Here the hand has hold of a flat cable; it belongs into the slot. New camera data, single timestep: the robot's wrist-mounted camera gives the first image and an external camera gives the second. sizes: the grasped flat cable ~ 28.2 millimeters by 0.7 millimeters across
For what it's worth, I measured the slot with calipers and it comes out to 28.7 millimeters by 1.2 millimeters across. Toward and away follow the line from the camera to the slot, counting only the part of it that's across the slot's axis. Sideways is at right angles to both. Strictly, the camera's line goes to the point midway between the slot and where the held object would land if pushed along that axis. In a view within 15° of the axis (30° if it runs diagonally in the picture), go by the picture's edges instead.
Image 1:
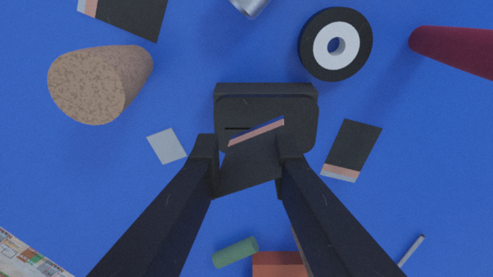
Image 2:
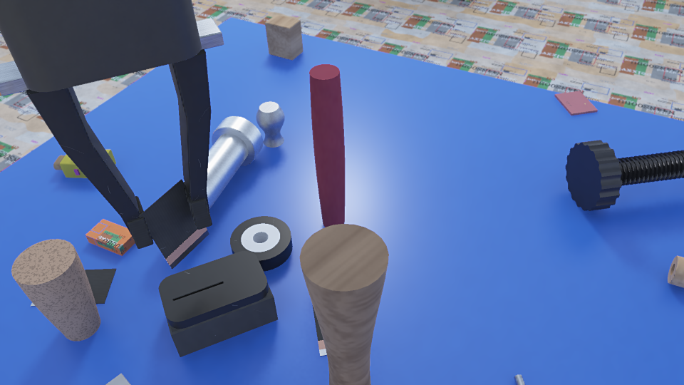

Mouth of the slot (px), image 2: (198,290)
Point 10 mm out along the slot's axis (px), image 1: (250,136)
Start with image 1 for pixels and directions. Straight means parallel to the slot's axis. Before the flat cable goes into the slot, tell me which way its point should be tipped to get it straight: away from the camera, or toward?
Away
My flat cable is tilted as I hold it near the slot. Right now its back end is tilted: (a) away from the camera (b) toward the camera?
a
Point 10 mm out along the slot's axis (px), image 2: (194,279)
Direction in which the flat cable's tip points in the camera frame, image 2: [0.12, 0.64, 0.76]
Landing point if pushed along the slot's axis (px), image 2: (198,275)
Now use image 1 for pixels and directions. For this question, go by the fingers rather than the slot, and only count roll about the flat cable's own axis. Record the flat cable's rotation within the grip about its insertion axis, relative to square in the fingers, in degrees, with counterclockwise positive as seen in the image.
+28°
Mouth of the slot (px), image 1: (250,128)
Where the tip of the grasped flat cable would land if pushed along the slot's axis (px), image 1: (255,110)
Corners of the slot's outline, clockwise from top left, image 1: (224,127), (275,127), (275,129), (224,129)
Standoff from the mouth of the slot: 21.4 mm
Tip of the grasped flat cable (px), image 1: (256,126)
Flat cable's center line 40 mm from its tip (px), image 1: (246,177)
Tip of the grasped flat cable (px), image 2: (190,251)
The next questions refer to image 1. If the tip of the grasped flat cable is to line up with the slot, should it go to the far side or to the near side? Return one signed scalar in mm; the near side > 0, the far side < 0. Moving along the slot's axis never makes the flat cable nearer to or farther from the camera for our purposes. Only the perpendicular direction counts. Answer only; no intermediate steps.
-10.6
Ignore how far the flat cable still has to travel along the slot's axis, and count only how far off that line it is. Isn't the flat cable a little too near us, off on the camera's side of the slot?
Yes
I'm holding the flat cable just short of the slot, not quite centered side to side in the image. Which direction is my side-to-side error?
Rightward.
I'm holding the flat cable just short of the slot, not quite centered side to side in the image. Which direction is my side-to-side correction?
Leftward.
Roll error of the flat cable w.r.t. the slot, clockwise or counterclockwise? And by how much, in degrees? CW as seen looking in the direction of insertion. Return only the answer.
Counterclockwise, 28°
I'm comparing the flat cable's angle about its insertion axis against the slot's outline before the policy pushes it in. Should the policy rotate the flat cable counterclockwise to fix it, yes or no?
No.
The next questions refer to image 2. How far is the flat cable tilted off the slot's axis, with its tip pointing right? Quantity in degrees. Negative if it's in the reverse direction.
7
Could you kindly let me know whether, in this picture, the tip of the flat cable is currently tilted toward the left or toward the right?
The tip is tilted toward the right.
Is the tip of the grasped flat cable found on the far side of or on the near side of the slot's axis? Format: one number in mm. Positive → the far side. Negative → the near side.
10.8
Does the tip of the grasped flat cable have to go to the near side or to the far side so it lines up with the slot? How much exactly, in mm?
Near side, 10.8 mm
